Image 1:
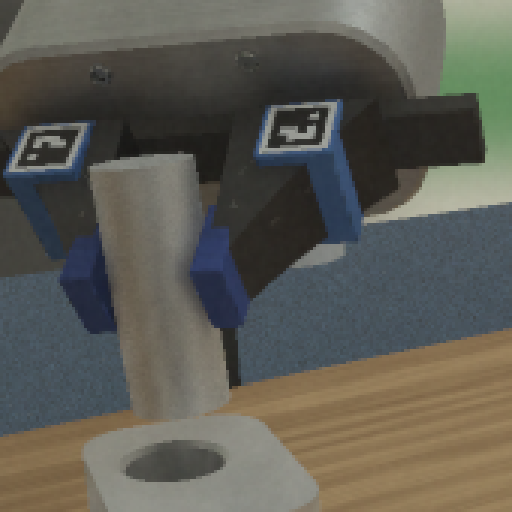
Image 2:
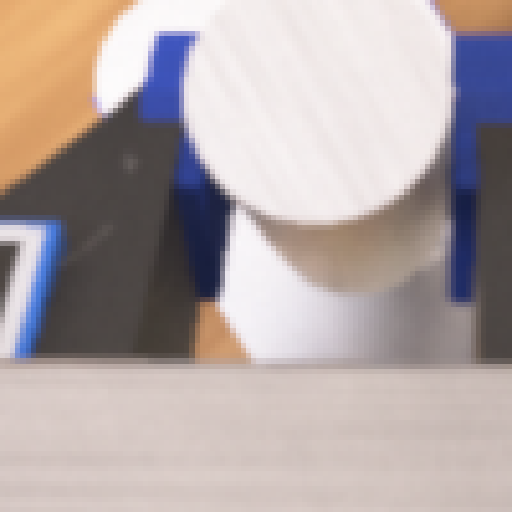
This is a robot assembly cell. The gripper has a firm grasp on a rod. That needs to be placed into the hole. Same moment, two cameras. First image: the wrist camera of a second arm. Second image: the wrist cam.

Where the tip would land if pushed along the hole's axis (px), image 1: (186, 453)
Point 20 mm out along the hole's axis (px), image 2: (356, 151)
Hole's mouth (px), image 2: (376, 185)
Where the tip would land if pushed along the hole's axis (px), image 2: (367, 219)
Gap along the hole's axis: 11.6 mm
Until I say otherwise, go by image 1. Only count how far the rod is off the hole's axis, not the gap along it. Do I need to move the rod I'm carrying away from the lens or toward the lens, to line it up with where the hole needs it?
I need to move it toward the lens.
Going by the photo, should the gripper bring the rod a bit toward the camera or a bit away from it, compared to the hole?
A bit toward the camera, 3.5 mm.
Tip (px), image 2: (355, 202)
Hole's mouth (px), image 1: (175, 460)
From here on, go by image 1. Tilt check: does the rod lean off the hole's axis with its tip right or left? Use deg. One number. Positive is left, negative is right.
-4
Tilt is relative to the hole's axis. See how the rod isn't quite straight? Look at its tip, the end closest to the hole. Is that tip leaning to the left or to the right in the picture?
Right
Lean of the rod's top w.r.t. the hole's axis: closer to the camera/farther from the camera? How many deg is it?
Farther, 2°
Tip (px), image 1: (181, 403)
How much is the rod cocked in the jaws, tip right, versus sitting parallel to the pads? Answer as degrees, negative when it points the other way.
0
